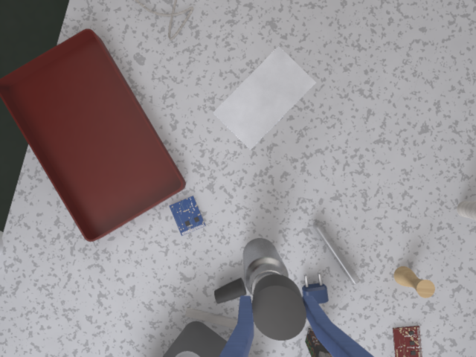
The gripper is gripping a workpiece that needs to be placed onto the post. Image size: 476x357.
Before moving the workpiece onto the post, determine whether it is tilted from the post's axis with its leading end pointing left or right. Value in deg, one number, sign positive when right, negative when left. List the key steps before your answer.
Leading end at [277, 298]
10 mm back along its center line: [277, 305]
If it were straight, that would be at [279, 306]
The difference has a component of 1.7 px left
At about 1.27 px/mm, that's 1.7 / 1.27 = 1.3 mm
Its rear end leans asin(1.3 / 10) = 7° that way, so its leading end points right
Answer: 7
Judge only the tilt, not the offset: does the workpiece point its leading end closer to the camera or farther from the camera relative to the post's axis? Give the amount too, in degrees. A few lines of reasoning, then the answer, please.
Leading end at [277, 298]
10 mm back along its center line: [277, 305]
If it were straight, that would be at [279, 306]
The difference has a component of 0.8 px closer to the camera
At about 1.27 px/mm, that's 0.8 / 1.27 = 0.6 mm
Its rear end leans asin(0.6 / 10) = 3° that way, so its leading end points farther from the camera
Answer: Farther, 3°
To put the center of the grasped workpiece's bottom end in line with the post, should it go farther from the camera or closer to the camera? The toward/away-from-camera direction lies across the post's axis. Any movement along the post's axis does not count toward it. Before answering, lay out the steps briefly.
Leading end at [277, 298], post at [269, 289]
Gap along the axis ≈ 27.3 mm
Pushed straight on, it lands at [271, 280]
Its miss has a component of 7.4 px closer to the camera
Scale that way ≈ 1.02 px/mm
Offset = 7.4 / 1.02 = 7.3 mm
Answer: Farther
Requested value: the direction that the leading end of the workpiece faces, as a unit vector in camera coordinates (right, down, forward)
[0.15, 0.02, 0.99]
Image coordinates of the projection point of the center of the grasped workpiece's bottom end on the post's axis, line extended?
[275, 307]
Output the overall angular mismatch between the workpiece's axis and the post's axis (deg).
9°
